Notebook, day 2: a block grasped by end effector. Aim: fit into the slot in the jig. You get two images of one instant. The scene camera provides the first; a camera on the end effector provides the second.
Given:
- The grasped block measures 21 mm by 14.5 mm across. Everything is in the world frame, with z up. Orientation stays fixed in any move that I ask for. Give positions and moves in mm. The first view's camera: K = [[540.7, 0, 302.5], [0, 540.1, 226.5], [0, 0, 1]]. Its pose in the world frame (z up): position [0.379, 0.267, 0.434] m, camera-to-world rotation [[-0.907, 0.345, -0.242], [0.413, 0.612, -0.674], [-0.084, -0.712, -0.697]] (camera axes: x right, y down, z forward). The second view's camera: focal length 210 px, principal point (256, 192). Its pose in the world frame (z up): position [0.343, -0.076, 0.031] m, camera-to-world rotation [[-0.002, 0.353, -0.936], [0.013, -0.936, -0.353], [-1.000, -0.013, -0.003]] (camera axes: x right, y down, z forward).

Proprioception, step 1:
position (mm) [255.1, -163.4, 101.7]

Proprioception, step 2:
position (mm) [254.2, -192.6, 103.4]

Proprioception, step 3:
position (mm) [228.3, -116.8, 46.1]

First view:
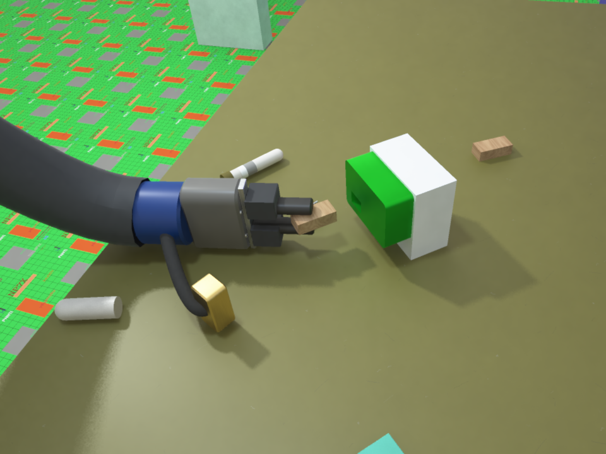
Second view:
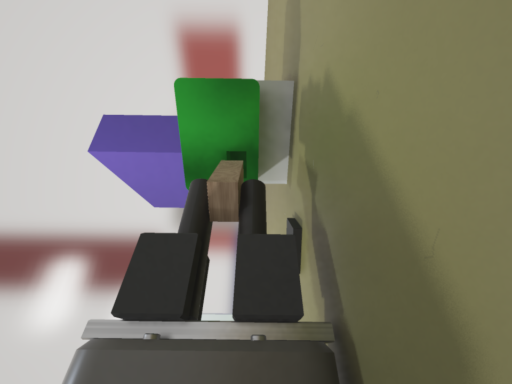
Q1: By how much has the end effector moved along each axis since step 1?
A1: [-26.8, 46.6, -55.6]

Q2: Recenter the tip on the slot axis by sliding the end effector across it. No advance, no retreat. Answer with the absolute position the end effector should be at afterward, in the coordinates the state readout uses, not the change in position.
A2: [228.3, -116.5, 45.8]
